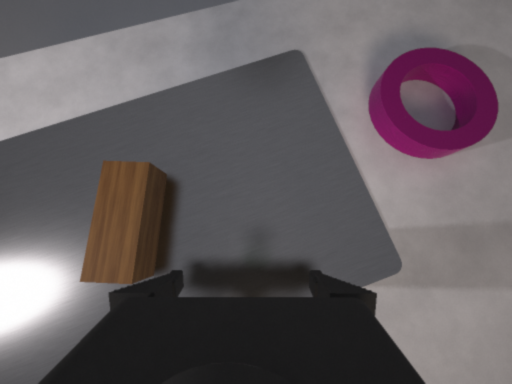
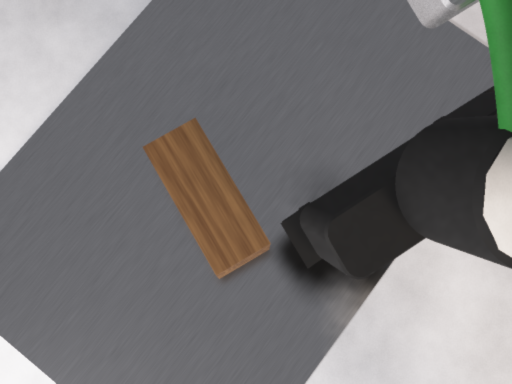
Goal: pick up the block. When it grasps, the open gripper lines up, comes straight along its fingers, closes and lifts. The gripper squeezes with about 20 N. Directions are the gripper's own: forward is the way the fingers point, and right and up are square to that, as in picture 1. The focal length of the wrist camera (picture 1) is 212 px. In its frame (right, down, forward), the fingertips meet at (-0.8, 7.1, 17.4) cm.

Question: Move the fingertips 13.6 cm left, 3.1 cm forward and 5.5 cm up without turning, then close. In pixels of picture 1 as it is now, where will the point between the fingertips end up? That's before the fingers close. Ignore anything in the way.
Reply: (102, 206)

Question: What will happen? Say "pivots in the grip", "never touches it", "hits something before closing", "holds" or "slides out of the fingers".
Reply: holds
